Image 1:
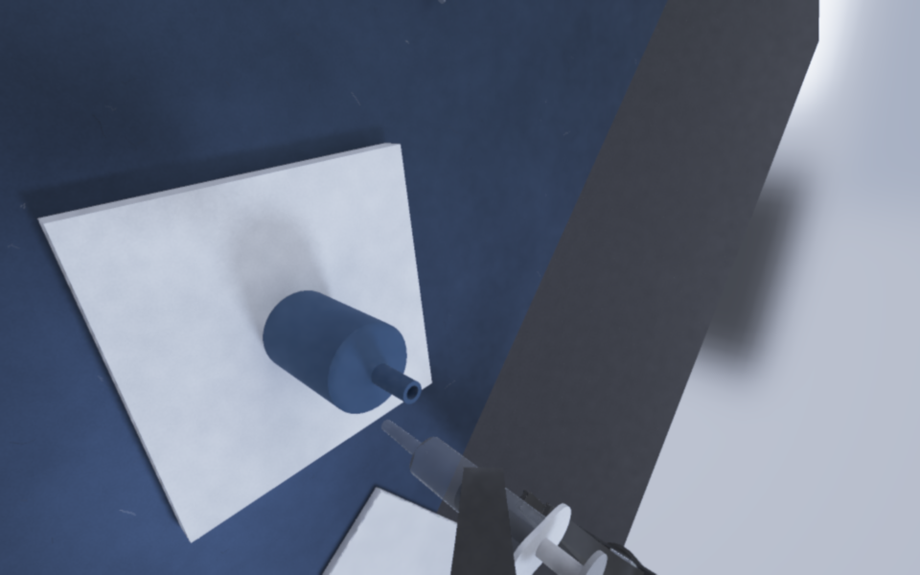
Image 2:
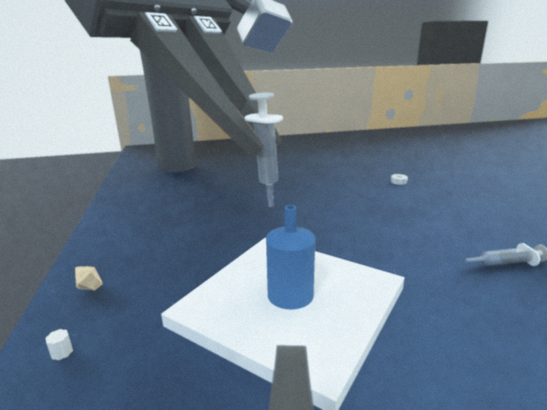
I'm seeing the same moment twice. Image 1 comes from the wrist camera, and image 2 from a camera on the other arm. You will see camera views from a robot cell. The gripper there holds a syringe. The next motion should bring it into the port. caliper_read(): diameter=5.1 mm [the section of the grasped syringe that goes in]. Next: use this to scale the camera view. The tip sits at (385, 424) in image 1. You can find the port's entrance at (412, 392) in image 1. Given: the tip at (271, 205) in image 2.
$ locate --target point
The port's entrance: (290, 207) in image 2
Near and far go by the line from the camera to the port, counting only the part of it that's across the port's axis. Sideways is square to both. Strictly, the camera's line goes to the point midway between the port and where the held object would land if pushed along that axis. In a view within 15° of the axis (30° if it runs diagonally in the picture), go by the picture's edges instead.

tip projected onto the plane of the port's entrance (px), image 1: (385, 424)
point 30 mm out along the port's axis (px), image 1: (470, 425)
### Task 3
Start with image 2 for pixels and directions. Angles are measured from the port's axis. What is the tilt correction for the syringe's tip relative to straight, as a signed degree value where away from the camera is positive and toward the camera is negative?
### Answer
-3°
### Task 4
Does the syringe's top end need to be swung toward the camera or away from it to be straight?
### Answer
The top end needs to be swung away from the camera.
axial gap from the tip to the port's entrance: 0 mm
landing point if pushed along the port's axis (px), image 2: (271, 206)
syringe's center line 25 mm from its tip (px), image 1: (432, 461)
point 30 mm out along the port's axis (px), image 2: (290, 170)
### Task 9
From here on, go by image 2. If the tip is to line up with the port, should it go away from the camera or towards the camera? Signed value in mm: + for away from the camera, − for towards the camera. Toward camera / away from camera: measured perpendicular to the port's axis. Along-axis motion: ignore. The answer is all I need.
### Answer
-3
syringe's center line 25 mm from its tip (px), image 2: (268, 176)
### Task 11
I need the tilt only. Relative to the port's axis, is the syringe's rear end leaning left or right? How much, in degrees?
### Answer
3° left
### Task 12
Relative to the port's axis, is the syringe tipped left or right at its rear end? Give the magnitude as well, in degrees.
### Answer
3° left
